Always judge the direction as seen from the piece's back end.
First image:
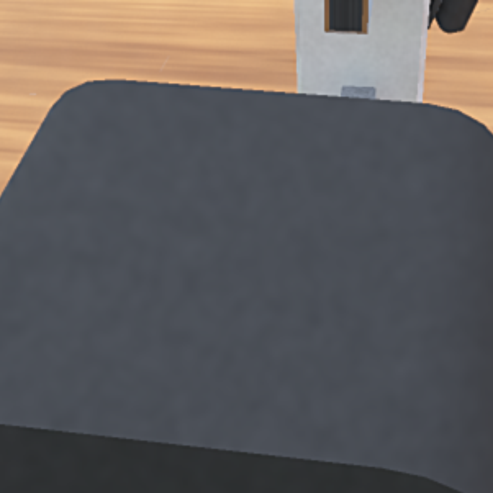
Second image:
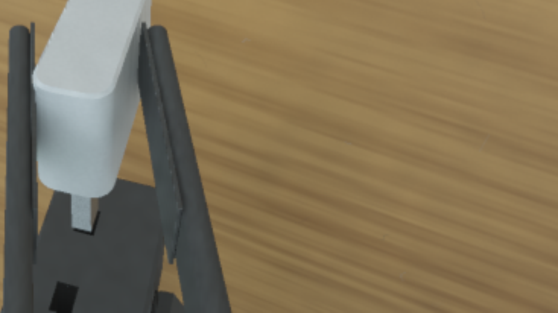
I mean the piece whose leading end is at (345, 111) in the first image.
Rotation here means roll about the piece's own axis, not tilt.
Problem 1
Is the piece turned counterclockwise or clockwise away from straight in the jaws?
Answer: Clockwise
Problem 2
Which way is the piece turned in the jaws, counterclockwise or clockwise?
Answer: Clockwise
